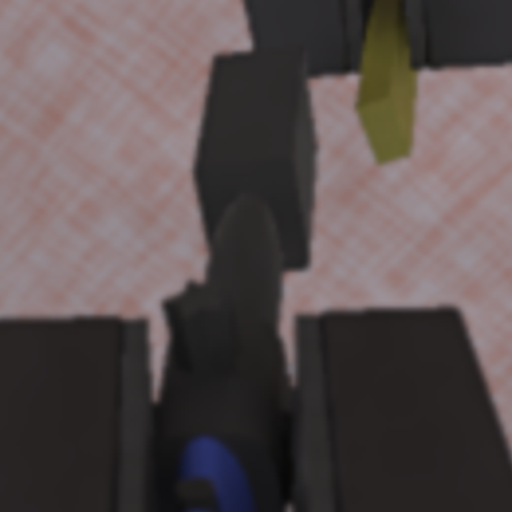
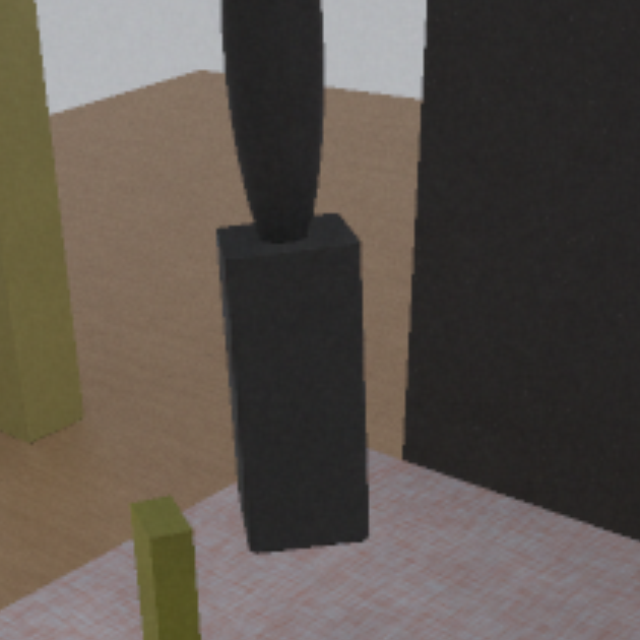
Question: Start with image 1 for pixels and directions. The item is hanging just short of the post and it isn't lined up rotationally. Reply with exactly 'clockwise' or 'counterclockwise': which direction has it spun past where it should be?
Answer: clockwise

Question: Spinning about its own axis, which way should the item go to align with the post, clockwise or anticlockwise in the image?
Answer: It should go anticlockwise.

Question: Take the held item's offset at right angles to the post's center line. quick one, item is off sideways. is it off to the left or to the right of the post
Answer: to the left

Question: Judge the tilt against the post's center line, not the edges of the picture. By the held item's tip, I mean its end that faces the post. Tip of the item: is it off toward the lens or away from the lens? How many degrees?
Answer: Toward the lens, 4.8°

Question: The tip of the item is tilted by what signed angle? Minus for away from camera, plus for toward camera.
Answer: +4.8°

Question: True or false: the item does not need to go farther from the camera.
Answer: False

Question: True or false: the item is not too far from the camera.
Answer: True

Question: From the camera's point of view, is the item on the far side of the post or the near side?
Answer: The near side

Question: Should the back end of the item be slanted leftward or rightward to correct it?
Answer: It should be slanted leftward.

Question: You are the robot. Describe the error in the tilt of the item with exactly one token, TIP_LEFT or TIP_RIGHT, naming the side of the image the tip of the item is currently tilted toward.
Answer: TIP_LEFT

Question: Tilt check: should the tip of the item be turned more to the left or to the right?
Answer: right

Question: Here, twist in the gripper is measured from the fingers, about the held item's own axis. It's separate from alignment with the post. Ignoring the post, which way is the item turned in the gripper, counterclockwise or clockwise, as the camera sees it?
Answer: It's turned counterclockwise in the gripper.

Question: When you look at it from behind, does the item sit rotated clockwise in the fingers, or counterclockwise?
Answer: counterclockwise
